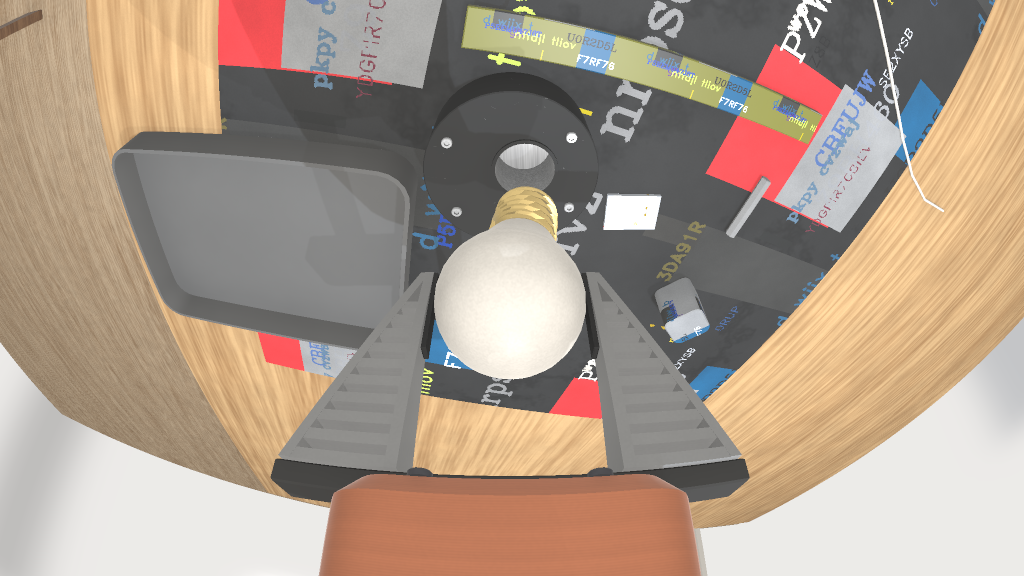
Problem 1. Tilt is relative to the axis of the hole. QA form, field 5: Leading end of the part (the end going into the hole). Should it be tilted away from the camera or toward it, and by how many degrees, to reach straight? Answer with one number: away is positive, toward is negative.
-4°
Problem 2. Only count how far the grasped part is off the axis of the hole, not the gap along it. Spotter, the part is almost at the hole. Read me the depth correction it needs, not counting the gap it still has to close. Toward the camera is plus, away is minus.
+5 mm
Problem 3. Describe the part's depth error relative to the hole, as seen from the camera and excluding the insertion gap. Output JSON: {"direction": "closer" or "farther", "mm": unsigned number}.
{"direction": "farther", "mm": 5}
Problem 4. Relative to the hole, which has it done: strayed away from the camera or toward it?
away
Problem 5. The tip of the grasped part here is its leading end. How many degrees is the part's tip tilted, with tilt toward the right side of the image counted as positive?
7°
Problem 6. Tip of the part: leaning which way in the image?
Right
